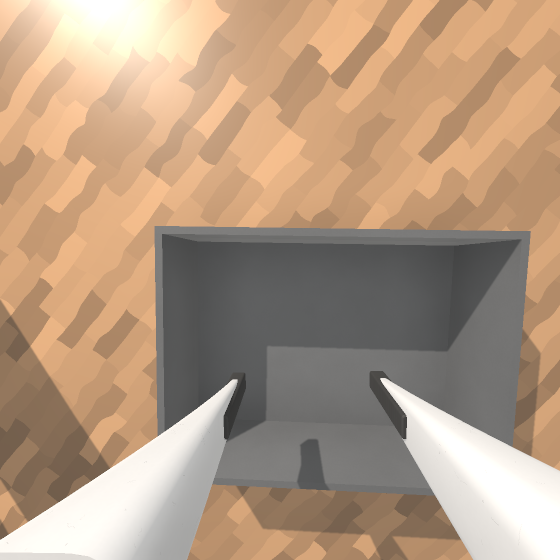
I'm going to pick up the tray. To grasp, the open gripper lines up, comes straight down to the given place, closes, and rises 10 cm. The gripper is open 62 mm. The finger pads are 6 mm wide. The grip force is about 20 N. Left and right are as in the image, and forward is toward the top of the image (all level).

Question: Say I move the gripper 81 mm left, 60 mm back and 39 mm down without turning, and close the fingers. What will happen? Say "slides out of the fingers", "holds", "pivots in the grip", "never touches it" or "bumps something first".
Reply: bumps something first
